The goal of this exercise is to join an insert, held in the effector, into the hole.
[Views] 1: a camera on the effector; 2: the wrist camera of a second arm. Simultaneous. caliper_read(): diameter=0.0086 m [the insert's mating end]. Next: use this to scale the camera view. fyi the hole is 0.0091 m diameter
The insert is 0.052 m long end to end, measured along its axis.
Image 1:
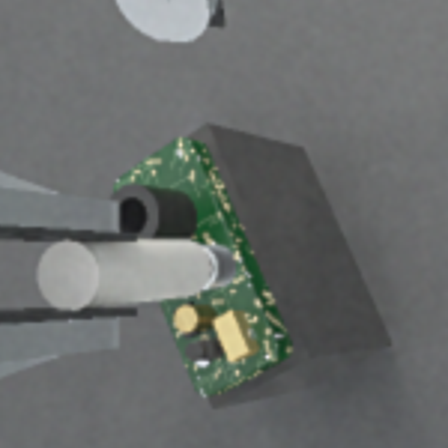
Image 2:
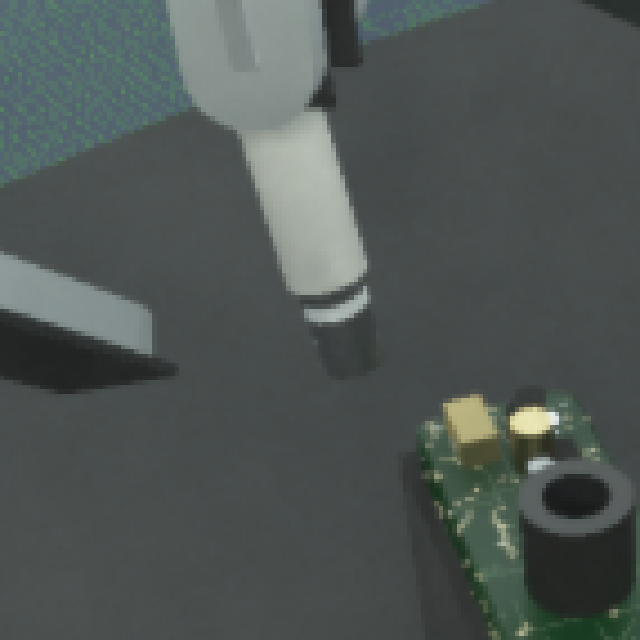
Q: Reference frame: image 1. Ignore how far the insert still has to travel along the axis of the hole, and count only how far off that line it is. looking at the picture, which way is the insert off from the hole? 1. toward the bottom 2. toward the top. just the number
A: 1
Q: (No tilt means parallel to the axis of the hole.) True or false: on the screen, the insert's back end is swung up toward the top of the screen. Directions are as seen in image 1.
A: False
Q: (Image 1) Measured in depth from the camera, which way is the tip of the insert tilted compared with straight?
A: Away from the camera
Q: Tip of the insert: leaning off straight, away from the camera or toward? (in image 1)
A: Away
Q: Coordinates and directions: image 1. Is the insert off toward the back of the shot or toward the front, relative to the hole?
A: Toward the front
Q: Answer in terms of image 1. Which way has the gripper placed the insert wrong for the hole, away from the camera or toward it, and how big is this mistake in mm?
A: Toward the camera, 32 mm.
